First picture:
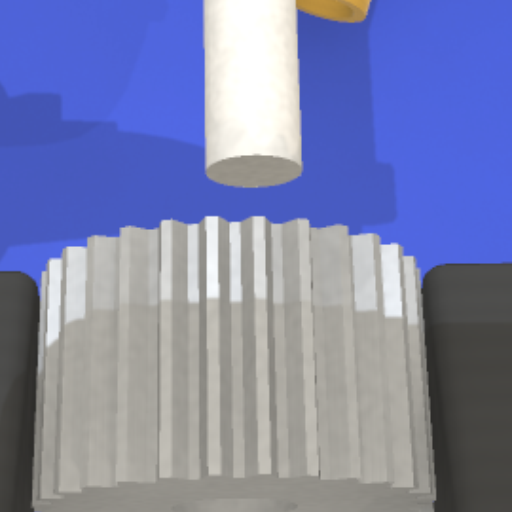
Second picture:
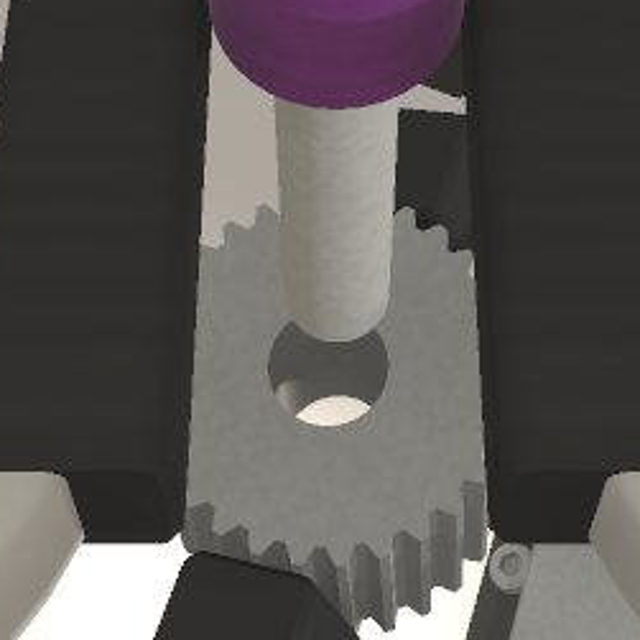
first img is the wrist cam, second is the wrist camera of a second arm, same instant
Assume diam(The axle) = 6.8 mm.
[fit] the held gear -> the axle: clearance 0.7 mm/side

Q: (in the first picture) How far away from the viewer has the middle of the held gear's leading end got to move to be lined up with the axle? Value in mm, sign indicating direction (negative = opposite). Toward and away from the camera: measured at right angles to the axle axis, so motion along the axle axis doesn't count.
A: 0.0
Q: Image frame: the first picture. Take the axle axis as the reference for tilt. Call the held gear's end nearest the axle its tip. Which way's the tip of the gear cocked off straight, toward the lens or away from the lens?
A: Away
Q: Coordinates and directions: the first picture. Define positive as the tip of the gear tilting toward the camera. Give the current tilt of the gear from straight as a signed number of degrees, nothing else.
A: -2.7
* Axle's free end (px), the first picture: [253, 171]
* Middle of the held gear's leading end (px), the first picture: [230, 281]
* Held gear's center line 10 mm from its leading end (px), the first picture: [233, 426]
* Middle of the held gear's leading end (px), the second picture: [328, 365]
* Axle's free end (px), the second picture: [336, 290]
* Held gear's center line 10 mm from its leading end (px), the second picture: [334, 423]
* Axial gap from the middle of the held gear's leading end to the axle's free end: 7.9 mm
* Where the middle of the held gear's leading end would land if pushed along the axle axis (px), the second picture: [327, 315]
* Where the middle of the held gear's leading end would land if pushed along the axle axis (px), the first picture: [229, 172]
